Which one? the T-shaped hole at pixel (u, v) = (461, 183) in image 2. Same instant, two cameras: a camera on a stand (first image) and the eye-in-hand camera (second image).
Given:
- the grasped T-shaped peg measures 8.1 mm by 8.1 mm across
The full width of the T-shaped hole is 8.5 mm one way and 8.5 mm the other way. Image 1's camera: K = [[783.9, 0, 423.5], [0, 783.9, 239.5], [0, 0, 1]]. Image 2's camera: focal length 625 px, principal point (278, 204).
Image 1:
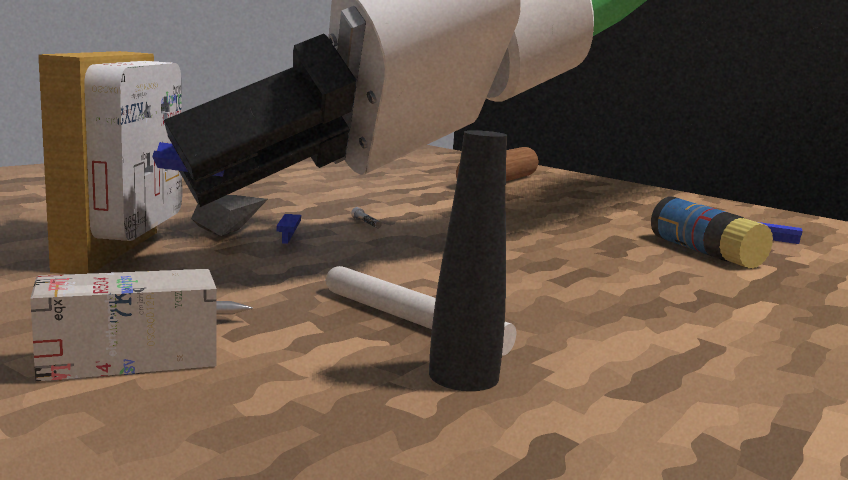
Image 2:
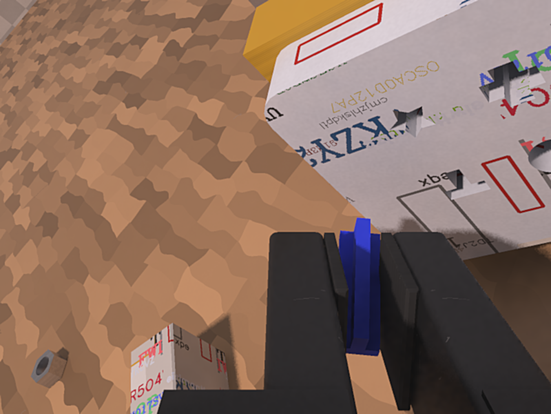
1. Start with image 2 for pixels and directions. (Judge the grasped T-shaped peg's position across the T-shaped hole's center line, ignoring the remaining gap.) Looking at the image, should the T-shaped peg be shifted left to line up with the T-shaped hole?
No

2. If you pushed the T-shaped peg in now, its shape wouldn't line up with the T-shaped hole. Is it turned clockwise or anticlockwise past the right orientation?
It's turned clockwise past it.

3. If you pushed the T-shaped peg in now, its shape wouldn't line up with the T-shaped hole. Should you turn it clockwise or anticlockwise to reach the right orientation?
Turn it anticlockwise.

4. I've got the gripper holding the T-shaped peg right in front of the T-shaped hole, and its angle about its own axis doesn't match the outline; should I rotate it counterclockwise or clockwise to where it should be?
Rotate it 39.8° counterclockwise.

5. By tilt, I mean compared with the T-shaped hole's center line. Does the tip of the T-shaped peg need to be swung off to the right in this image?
Yes.

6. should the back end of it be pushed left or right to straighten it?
left

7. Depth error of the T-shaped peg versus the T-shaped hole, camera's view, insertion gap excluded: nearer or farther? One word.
farther

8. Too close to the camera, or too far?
Too far.

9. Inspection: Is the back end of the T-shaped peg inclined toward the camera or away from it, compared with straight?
The back end is inclined 1.9° away from the camera.
